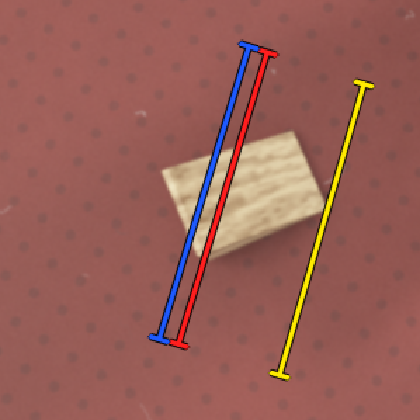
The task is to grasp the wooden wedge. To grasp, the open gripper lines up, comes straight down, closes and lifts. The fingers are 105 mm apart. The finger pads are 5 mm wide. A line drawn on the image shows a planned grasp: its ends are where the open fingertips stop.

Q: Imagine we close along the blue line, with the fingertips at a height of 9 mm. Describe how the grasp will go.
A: It slips out as the fingers close.
